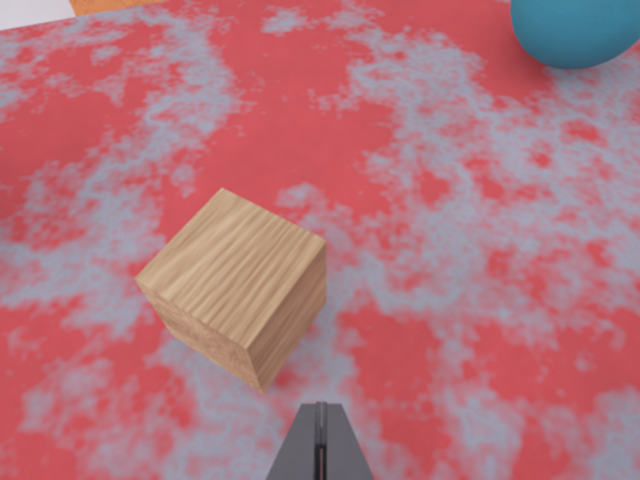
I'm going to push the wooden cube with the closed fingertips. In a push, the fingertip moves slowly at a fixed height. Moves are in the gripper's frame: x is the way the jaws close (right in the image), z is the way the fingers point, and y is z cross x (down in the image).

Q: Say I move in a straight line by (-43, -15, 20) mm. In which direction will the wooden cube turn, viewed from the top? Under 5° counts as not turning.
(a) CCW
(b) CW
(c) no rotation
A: b

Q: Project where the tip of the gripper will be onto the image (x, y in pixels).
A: (198, 345)

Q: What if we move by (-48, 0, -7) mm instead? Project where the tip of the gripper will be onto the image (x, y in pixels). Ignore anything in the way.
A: (161, 437)

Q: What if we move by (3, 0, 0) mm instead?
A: (331, 420)

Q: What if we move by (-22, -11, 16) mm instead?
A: (256, 361)

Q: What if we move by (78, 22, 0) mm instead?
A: (561, 476)

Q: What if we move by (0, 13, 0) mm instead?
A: (321, 454)
